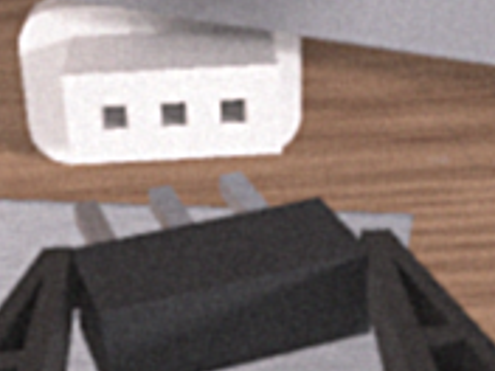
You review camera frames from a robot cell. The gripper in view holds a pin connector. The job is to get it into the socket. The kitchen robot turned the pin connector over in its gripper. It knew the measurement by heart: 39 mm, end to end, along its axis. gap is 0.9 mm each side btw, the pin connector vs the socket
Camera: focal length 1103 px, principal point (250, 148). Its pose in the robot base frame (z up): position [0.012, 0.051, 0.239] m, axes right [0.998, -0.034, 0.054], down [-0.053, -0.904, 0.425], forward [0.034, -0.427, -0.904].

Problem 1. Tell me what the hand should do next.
Swing the pin connector's rear end 17° left, pivoting on its leading end. Move the pin connector 2.0 mm right and 6.4 mm to the far side. Then guide it straight in.
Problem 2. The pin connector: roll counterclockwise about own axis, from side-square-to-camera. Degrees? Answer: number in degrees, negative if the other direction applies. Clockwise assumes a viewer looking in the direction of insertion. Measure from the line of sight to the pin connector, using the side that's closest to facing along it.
-25
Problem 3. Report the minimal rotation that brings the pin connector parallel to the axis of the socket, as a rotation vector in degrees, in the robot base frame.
[0, -17, 0]
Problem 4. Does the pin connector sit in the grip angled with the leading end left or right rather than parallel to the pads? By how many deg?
Left, 17°
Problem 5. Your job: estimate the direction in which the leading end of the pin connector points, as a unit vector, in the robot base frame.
[-0.30, 0.00, -0.95]
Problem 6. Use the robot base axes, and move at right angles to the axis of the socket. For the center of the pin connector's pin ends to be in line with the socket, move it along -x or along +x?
+x
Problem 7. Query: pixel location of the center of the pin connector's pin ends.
(159, 197)
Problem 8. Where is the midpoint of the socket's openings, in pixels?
(173, 116)
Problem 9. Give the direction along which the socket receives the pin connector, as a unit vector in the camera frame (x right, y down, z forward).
[-0.05, -0.42, 0.90]
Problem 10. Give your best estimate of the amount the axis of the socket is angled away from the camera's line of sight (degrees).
23°
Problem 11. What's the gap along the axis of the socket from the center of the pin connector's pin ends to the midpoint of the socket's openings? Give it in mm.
47.6 mm
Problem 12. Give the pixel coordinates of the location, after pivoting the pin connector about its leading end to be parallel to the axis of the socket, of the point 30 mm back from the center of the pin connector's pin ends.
(155, 300)
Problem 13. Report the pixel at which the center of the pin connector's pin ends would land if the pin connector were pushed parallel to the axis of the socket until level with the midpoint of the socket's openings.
(164, 86)
